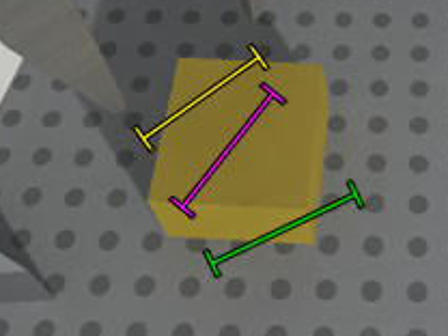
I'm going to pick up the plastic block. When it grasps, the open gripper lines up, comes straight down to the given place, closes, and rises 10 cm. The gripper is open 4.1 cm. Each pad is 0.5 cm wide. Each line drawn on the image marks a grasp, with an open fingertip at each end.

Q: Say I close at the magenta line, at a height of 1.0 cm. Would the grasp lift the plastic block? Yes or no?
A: No
